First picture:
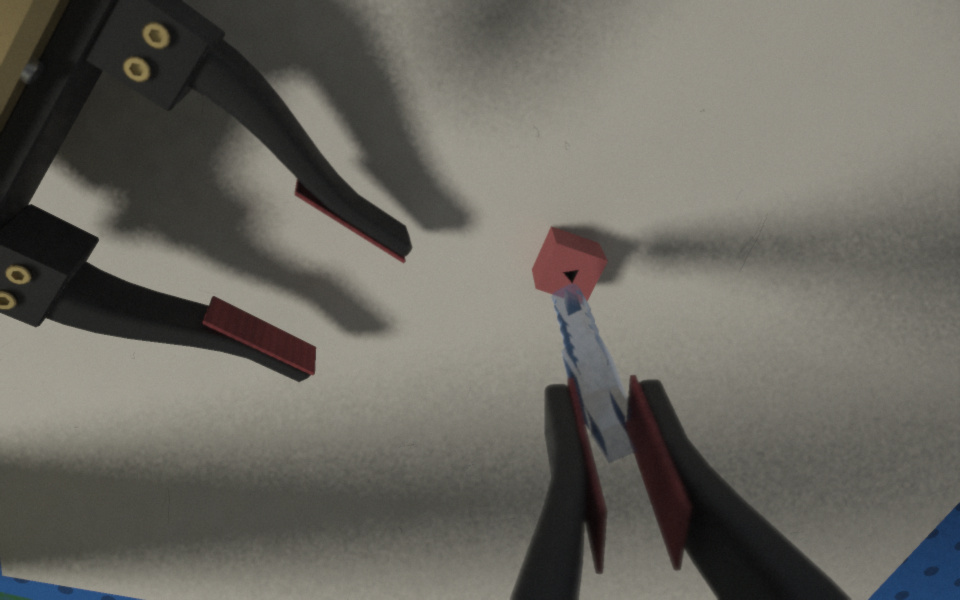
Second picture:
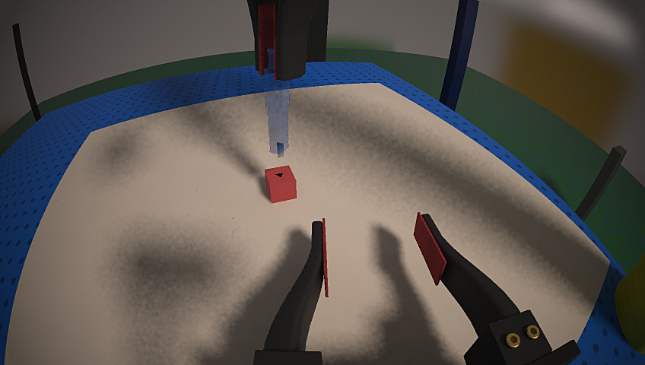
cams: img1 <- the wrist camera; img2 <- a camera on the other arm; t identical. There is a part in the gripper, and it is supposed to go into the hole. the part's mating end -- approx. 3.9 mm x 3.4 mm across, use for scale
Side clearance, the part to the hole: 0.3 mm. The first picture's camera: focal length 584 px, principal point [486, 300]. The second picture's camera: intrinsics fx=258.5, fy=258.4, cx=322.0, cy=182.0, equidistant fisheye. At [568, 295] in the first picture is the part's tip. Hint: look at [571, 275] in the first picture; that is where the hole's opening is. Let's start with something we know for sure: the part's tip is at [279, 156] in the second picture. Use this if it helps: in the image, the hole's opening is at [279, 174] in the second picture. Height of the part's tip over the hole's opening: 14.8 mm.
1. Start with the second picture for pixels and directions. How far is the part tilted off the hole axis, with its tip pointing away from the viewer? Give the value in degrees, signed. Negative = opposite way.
0
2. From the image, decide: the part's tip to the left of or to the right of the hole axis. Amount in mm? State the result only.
Right, 1 mm
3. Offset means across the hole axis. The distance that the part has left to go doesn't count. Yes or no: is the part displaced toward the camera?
Yes
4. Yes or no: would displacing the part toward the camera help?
No
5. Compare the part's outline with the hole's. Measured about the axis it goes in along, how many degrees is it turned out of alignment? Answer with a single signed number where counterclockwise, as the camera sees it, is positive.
-40 degrees
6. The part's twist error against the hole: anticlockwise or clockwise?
The twist error is clockwise.
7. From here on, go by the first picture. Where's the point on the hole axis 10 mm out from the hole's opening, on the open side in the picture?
[576, 290]
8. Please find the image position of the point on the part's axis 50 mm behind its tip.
[606, 416]
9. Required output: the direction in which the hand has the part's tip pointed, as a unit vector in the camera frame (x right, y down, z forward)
[-0.02, -0.47, 0.88]
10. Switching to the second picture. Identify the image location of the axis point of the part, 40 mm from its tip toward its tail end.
[277, 84]
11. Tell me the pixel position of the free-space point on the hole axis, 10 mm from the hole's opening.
[279, 160]
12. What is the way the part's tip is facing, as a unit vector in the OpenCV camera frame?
[-0.05, 0.78, 0.62]
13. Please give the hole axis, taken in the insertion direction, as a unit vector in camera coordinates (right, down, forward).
[-0.05, 0.78, 0.62]
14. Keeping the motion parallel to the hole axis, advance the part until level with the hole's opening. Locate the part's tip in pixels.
[281, 178]
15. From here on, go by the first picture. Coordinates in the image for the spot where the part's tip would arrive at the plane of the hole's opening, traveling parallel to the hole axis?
[561, 271]
